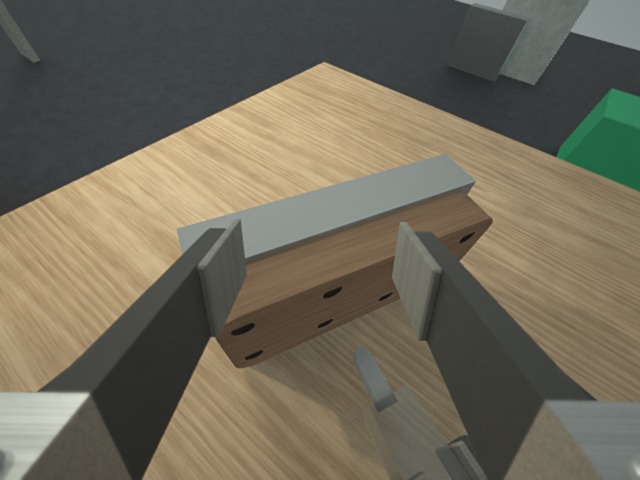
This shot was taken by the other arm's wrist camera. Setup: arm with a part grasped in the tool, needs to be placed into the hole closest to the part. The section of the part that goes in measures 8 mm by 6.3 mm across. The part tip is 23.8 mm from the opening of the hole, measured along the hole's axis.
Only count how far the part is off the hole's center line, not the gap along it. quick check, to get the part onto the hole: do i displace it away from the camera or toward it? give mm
toward the camera, 4.5 mm

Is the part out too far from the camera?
Yes

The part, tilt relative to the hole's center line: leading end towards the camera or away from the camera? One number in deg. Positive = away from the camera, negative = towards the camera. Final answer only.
0

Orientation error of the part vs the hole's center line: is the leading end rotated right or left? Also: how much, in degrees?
0°

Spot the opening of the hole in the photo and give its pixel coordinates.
[332, 292]

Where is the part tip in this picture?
[358, 350]

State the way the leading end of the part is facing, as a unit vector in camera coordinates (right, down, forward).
[-0.43, -0.74, 0.51]

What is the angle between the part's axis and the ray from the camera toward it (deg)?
81°

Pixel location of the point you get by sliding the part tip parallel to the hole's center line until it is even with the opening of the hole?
[330, 297]
